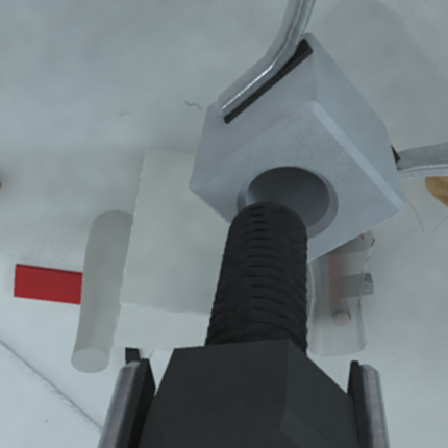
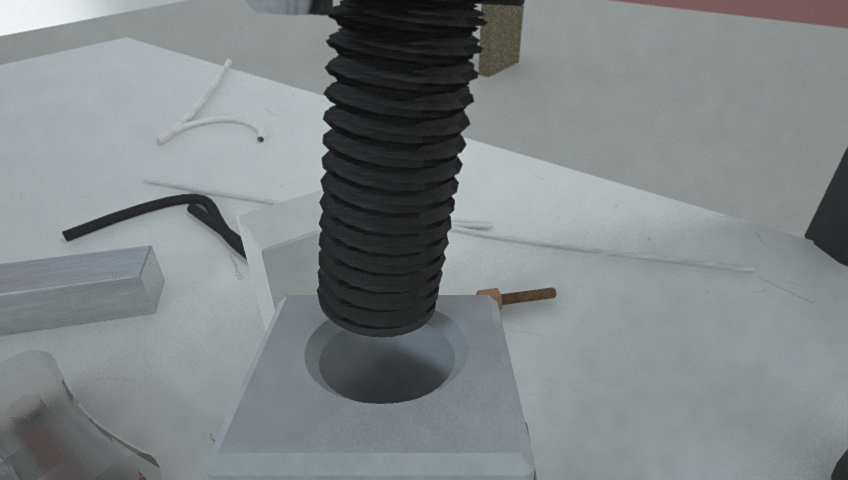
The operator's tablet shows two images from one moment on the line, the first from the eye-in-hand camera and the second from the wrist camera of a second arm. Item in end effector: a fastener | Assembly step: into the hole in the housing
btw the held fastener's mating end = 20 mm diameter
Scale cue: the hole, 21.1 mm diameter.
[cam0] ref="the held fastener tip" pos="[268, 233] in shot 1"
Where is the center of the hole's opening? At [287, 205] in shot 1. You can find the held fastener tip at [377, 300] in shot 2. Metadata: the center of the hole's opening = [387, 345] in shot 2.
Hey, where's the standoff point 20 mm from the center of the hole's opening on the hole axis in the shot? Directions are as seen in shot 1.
[286, 264]

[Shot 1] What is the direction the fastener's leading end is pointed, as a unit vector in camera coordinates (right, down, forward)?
[0.03, -0.51, 0.86]

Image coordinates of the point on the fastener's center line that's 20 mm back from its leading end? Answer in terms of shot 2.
[389, 191]

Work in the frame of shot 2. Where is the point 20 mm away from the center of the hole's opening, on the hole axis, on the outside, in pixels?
[382, 228]

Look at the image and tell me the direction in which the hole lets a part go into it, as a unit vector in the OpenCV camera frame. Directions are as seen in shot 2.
[0.00, 0.90, 0.43]

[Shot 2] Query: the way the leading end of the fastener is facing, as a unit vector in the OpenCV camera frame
[-0.13, 0.86, 0.50]

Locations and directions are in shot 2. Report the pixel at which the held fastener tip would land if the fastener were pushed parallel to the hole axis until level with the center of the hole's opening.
[378, 317]

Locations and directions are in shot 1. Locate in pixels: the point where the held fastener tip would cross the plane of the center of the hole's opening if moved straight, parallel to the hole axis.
[268, 224]

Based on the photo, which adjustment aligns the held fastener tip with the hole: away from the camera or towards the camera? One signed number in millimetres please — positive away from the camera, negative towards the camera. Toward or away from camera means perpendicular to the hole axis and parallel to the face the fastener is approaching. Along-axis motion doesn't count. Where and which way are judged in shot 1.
-6.5

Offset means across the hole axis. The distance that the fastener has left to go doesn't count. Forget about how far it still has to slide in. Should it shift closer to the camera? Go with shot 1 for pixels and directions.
Yes

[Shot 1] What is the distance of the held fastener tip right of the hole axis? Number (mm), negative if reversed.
-4.6

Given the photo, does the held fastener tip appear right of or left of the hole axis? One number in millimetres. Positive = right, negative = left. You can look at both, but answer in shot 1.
-4.6

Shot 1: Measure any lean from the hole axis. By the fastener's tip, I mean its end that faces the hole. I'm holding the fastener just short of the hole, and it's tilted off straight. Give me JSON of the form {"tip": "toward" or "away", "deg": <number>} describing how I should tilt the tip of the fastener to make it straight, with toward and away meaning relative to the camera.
{"tip": "toward", "deg": 8}

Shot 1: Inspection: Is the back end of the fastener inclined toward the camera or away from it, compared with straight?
The back end is inclined 8° toward the camera.
